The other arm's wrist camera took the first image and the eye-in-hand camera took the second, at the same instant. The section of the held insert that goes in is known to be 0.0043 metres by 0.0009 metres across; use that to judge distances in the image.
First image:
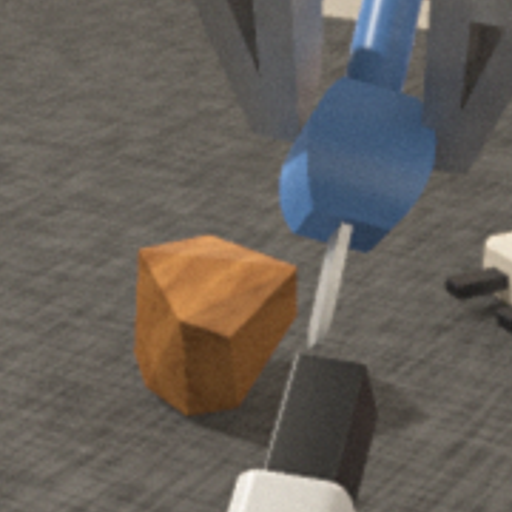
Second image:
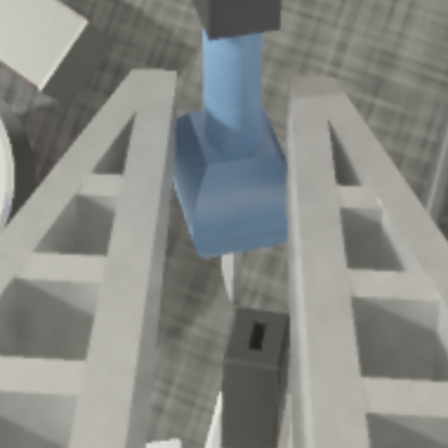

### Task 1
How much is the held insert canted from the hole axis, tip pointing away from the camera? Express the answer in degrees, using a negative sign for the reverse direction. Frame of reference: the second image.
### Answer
13
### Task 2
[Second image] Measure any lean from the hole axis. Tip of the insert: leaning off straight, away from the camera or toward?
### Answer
Away
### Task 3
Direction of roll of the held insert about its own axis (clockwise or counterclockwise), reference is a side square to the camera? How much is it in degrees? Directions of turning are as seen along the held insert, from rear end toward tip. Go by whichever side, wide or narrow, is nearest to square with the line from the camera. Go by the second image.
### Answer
Counterclockwise, 15 deg
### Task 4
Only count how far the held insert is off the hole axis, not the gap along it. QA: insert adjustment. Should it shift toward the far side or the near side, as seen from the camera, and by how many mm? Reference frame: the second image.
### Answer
Near side, 1.5 mm
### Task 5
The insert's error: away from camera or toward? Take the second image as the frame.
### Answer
Away from the camera.
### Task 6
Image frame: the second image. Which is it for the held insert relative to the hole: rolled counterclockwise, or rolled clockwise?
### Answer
Counterclockwise
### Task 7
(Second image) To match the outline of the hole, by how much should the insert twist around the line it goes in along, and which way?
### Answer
Clockwise, 24°.
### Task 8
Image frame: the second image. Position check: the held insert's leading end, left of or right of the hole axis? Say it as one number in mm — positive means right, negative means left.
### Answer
-2.9
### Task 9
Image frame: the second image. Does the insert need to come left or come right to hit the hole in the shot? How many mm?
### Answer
Right, 2.9 mm
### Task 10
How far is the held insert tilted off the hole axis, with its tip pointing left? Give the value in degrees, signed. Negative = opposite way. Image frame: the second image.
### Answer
-1
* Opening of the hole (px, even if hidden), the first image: [338, 382]
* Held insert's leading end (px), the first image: [314, 346]
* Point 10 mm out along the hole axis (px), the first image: [366, 279]
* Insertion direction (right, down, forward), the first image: [-0.28, 0.85, -0.45]
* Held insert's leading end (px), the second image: [231, 295]
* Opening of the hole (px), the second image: [258, 335]
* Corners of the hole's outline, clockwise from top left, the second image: [255, 320], [266, 322], [260, 349], [248, 348]
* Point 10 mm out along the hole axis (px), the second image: [261, 252]
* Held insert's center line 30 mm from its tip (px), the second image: [232, 69]
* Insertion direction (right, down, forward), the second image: [-0.01, 0.93, 0.37]
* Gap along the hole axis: 3.6 mm
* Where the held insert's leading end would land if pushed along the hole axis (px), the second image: [230, 324]
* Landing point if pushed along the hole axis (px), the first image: [304, 383]
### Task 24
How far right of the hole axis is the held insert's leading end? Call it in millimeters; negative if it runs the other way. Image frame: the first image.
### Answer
-2.6
